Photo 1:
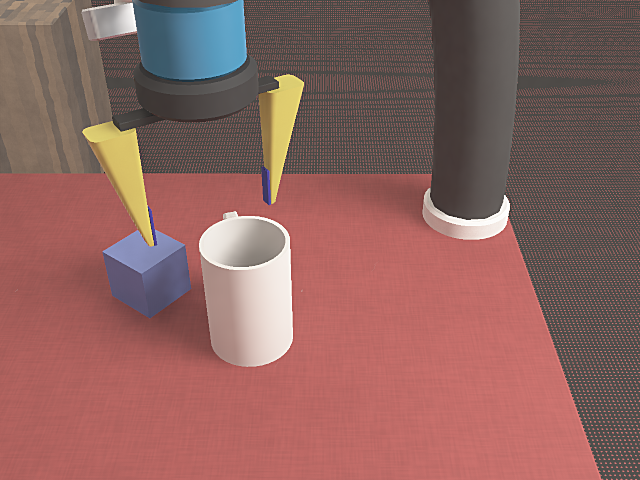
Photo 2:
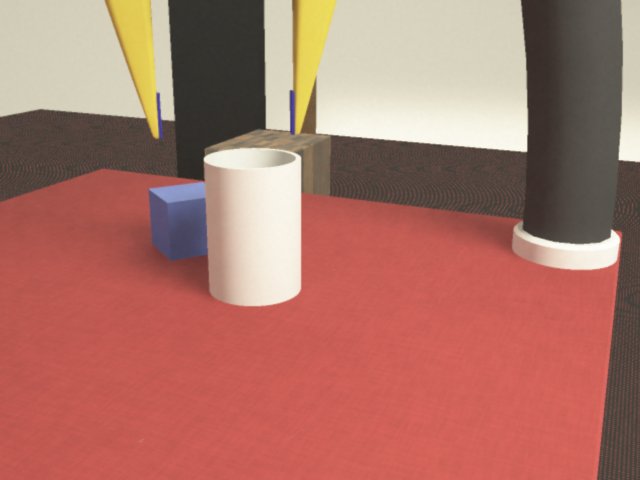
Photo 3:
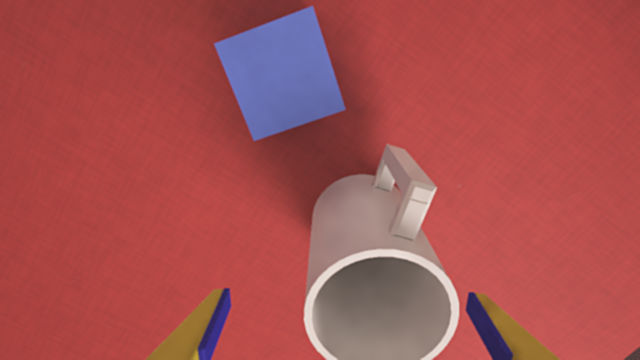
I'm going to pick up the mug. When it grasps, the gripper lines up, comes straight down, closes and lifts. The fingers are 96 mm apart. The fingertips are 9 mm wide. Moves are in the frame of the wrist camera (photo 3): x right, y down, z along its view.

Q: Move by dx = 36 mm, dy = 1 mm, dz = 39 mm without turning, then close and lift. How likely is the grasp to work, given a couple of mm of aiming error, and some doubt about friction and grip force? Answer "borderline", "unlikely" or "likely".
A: unlikely

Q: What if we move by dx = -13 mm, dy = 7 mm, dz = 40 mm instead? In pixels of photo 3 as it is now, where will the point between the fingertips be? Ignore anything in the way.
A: (317, 286)

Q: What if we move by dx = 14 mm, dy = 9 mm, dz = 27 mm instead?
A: (371, 297)

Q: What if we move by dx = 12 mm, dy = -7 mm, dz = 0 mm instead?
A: (377, 281)
